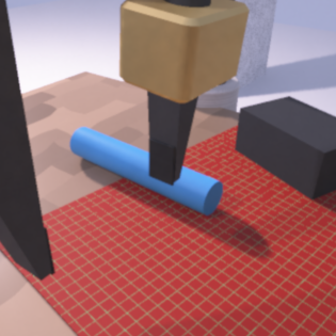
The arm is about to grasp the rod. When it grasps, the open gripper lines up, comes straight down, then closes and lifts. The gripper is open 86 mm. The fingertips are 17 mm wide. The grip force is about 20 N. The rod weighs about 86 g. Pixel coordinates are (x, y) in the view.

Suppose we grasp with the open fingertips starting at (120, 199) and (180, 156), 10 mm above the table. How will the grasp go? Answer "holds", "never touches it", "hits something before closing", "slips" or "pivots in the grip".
holds
